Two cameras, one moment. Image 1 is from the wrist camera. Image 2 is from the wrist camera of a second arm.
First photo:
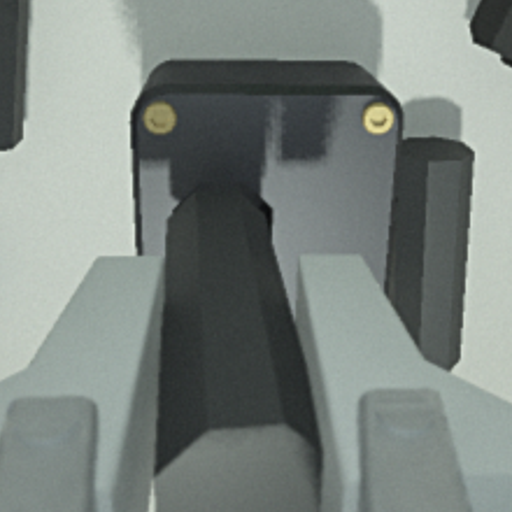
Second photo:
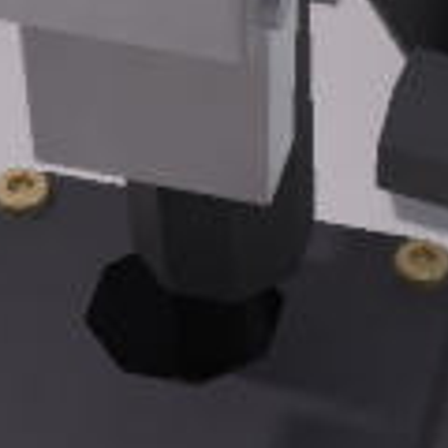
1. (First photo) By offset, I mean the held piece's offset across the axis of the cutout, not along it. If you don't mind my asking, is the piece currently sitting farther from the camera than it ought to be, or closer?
closer
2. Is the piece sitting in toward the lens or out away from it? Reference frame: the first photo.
in
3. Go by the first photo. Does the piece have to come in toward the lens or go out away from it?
out
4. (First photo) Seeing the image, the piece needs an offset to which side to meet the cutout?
The right
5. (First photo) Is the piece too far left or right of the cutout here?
left
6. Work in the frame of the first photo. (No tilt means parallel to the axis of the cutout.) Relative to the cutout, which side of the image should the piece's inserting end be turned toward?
Right
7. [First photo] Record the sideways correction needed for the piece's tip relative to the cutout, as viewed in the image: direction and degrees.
Right, 3°
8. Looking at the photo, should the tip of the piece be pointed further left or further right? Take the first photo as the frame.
It should be pointed further right.
